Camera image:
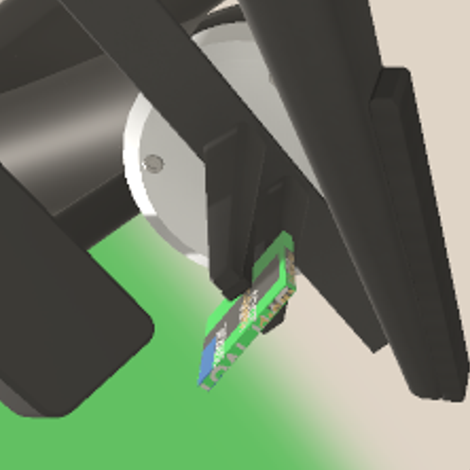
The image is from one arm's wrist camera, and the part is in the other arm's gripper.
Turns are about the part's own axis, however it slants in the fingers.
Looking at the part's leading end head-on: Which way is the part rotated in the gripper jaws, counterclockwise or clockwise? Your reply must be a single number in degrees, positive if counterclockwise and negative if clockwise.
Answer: 14
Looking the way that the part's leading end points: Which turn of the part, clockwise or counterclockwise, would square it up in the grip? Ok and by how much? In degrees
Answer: counterclockwise, 14°
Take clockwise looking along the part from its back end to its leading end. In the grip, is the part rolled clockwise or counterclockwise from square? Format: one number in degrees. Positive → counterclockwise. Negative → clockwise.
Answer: -14
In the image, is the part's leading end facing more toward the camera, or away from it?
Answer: toward
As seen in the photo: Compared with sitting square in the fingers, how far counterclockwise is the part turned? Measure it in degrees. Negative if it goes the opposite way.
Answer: 14
